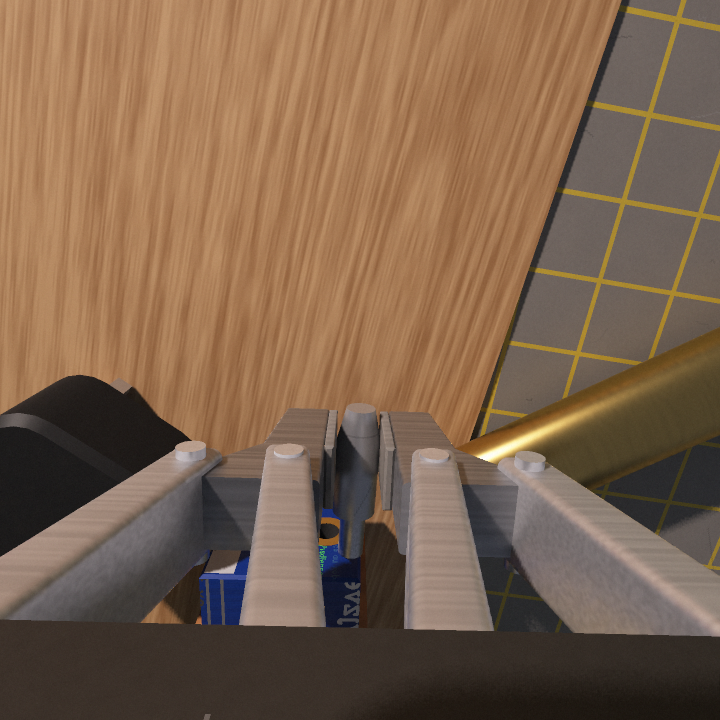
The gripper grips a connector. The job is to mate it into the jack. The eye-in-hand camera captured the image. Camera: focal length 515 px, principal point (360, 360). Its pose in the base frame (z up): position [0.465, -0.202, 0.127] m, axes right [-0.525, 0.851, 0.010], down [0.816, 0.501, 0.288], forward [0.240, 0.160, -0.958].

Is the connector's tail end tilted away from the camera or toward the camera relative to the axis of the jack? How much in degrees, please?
Away, 1.8°
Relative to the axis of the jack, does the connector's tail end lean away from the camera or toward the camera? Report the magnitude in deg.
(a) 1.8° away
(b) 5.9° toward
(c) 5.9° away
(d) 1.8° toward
a
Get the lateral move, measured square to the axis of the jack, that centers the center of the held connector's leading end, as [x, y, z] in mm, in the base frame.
[2.8, -5.0, -11.1]
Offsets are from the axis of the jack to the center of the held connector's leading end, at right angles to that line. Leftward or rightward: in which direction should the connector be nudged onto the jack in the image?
Leftward
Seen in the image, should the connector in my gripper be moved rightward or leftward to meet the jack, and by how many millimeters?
Leftward, 6 mm
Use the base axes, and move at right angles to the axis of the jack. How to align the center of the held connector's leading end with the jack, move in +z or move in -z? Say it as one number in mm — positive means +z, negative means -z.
-11
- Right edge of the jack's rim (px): (339, 531)
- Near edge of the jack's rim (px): (325, 539)
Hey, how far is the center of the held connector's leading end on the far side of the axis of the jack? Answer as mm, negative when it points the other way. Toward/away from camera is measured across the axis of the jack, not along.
-11
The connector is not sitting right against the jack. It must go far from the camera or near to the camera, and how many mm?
Far from the camera, by 11 mm.
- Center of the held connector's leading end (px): (349, 554)
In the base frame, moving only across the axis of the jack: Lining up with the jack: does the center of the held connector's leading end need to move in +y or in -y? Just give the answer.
-y
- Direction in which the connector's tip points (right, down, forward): [-0.07, 0.96, 0.26]
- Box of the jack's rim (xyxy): [313, 523, 339, 539]
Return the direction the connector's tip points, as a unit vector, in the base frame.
[0.89, 0.46, 0.03]
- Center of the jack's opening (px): (326, 531)
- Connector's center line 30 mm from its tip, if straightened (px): (354, 428)
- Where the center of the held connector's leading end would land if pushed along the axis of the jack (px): (349, 562)
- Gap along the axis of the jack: 2 mm
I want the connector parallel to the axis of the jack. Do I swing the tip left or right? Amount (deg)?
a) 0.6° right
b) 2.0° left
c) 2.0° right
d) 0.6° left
c
